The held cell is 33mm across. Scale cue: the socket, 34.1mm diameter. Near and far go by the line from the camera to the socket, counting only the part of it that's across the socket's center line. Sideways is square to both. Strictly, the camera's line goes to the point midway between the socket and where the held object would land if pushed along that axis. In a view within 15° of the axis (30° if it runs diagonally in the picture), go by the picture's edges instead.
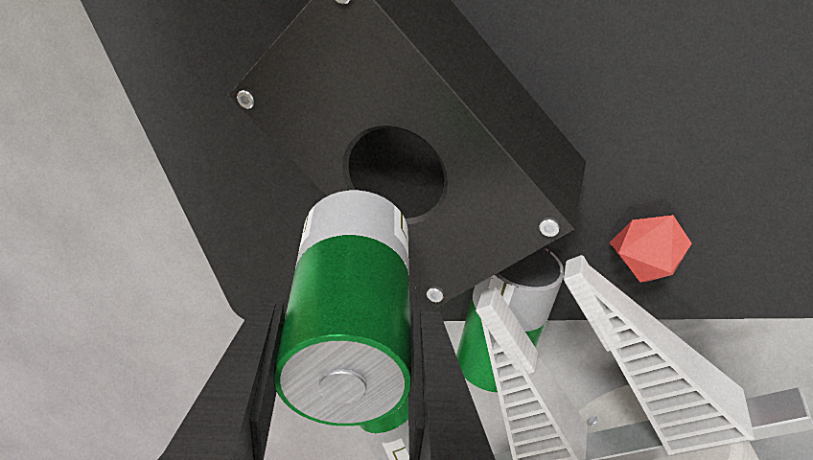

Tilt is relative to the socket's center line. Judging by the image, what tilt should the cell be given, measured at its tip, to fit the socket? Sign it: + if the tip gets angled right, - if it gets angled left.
17°
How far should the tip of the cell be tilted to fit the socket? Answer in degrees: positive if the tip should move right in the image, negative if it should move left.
+17°
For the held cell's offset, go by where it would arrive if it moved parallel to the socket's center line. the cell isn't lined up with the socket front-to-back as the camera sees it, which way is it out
back, away from the camera
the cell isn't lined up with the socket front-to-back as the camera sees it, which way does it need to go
forward, toward the camera
